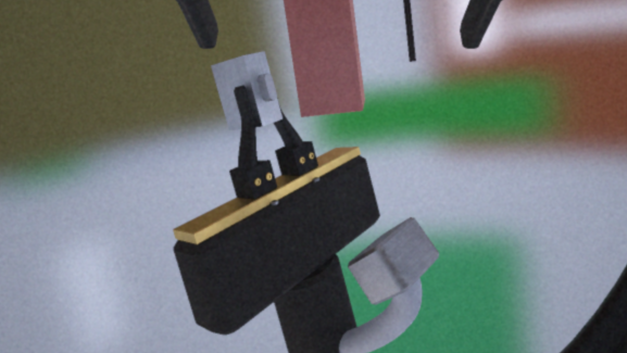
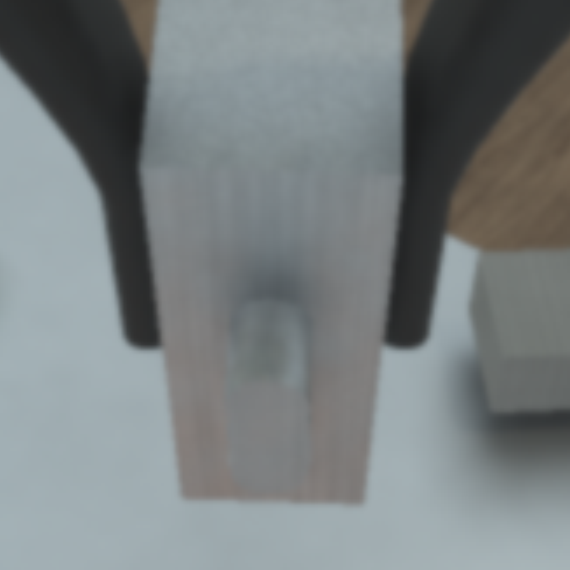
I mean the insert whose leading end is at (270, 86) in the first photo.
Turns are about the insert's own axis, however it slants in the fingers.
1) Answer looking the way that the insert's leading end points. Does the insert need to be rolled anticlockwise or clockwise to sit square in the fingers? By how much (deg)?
0°
